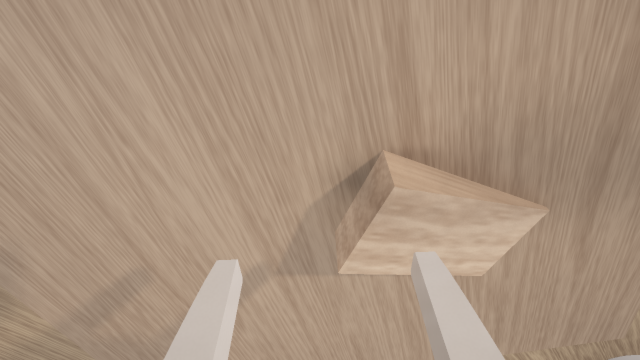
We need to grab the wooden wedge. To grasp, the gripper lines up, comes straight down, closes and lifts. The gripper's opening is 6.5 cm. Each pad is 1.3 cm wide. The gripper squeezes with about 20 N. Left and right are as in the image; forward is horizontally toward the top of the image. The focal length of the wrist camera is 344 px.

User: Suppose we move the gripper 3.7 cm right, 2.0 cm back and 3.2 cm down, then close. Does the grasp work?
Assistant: No

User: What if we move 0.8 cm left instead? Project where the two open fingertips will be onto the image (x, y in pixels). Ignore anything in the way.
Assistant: (219, 269) and (391, 262)

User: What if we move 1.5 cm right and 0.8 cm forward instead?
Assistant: (278, 253) and (457, 245)

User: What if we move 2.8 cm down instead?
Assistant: (251, 218) and (398, 212)

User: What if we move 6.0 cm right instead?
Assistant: (397, 266) and (569, 259)

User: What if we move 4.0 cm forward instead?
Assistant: (222, 184) and (432, 175)

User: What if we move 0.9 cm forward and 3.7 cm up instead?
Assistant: (213, 353) and (448, 344)

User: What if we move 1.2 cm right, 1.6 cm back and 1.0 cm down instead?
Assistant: (278, 275) and (429, 269)
